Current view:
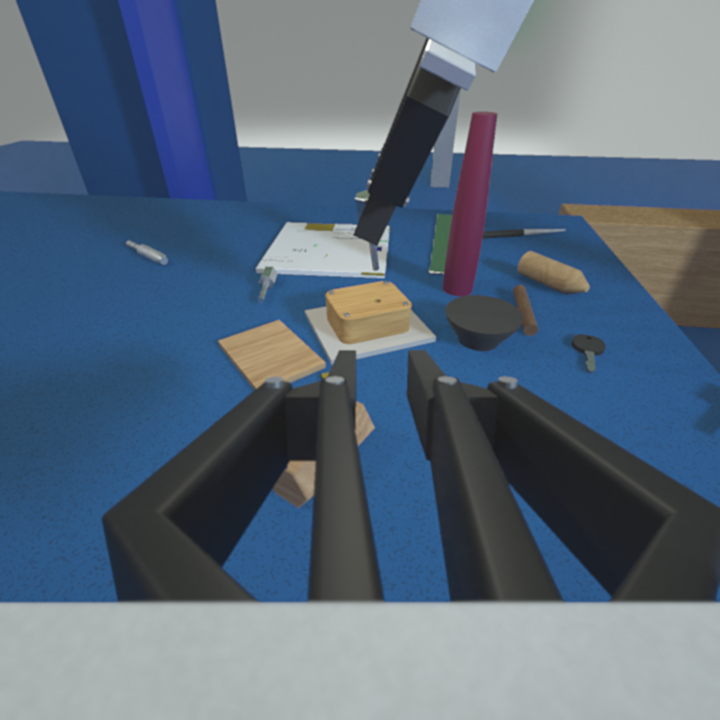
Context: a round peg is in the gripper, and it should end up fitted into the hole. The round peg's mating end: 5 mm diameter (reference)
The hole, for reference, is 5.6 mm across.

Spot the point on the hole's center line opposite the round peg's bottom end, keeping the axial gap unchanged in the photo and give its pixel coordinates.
x=378, y=267
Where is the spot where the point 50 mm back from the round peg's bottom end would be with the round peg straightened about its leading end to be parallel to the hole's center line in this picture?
x=377, y=196
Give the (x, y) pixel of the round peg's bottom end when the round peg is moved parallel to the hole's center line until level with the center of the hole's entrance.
x=375, y=302
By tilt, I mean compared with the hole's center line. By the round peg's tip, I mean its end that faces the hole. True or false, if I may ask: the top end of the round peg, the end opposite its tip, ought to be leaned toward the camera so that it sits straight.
False
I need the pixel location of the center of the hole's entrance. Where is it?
x=377, y=300
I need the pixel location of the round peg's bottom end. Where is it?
x=376, y=269
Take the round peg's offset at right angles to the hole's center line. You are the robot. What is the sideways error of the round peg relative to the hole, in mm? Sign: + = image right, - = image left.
-2 mm
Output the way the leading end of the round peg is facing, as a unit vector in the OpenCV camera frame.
[0.15, 0.70, 0.70]
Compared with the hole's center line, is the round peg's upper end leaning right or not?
no
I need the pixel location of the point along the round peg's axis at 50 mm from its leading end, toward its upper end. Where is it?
x=366, y=201
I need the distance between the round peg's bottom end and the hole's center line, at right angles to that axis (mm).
2 mm
